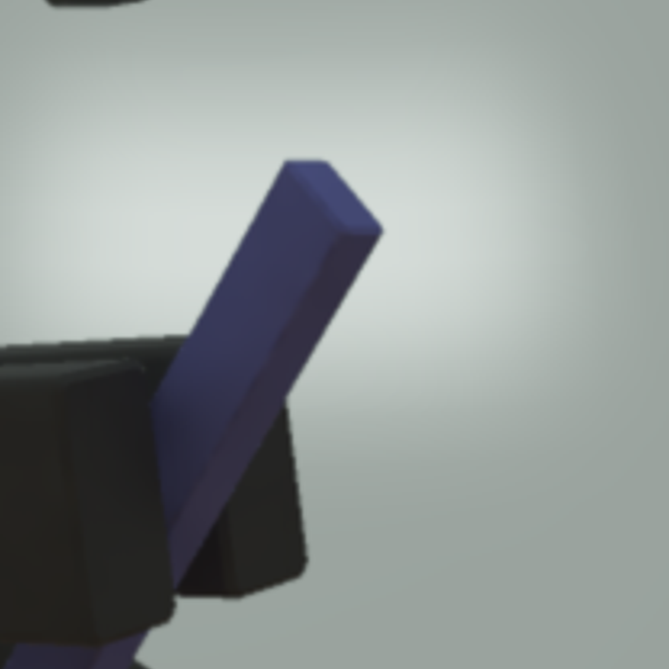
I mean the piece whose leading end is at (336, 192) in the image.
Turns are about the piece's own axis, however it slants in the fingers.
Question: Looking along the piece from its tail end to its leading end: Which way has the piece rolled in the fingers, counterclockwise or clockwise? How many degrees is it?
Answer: Counterclockwise, 12 deg
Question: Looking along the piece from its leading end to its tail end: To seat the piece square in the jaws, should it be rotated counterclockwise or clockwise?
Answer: Counterclockwise
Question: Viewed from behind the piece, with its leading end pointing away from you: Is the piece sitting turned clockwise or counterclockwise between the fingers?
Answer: Counterclockwise
